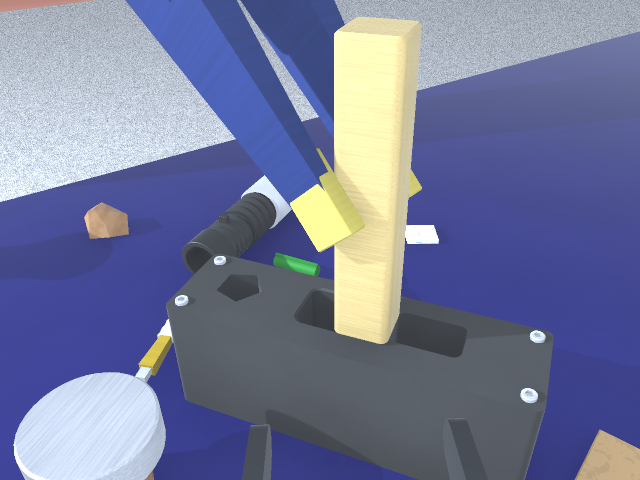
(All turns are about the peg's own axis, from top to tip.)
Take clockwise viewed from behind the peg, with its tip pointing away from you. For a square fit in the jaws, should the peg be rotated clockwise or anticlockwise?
clockwise
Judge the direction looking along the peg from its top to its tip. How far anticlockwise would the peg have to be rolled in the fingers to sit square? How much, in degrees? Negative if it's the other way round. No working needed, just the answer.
-19.9
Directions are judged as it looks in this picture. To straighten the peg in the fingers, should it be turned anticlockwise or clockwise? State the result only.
clockwise
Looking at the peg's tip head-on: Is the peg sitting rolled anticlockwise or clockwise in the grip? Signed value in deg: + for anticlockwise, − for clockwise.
-19.9
